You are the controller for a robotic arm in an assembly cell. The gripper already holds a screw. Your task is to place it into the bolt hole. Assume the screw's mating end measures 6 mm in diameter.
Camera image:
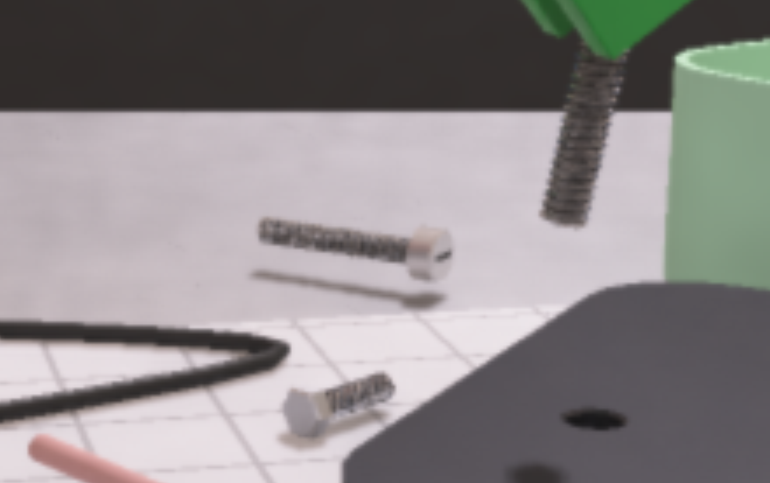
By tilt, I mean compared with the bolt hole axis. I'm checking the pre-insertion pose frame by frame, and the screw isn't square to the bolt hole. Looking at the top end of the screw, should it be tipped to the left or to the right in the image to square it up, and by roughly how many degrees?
To the left, about 10°
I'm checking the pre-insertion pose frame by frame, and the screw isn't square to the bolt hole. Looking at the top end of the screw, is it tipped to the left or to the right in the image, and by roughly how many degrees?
To the right, about 10°
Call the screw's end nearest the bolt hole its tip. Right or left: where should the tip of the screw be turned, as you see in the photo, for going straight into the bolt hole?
right
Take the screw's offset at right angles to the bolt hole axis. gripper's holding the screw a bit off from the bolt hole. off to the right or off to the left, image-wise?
to the left
